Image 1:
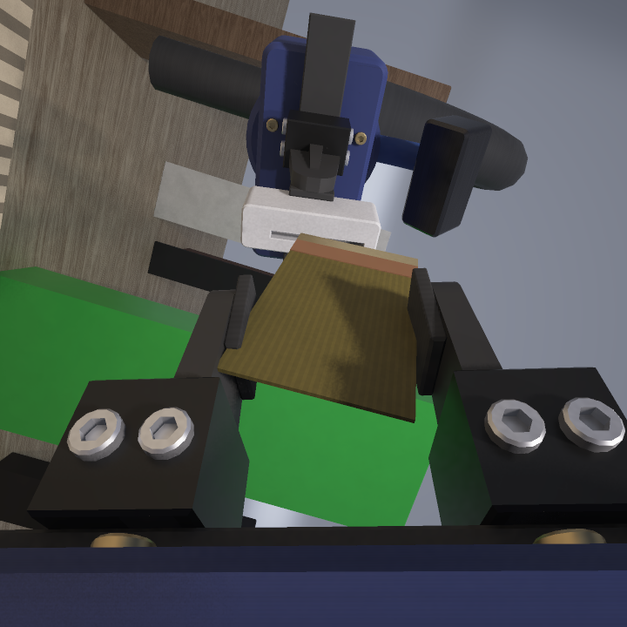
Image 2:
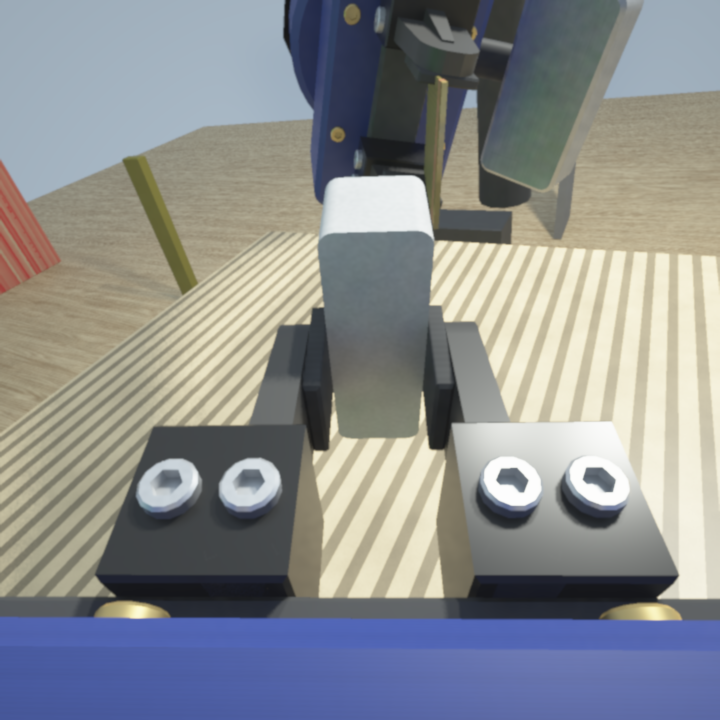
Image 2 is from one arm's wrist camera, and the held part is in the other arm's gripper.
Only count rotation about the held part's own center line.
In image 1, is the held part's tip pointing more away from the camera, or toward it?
Away
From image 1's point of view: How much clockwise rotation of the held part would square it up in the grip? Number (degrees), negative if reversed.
-11
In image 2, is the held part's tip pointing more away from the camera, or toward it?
Toward
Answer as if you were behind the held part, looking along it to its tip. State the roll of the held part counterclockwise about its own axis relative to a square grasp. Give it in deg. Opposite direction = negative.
-11
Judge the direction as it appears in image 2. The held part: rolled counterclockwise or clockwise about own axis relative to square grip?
Counterclockwise
